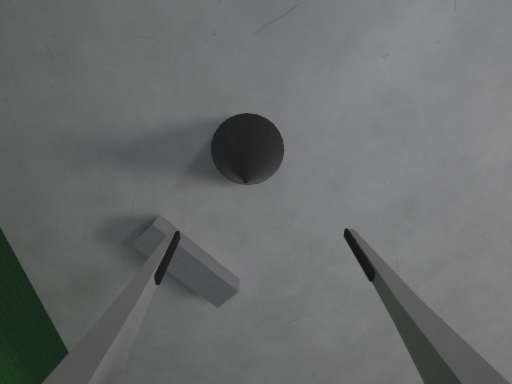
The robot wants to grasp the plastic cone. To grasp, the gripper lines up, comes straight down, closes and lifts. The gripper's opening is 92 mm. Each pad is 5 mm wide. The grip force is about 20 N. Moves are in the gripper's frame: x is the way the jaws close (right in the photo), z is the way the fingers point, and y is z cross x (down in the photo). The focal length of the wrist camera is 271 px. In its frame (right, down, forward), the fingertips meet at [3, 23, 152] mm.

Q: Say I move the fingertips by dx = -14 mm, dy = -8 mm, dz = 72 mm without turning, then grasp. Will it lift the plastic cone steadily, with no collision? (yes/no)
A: yes
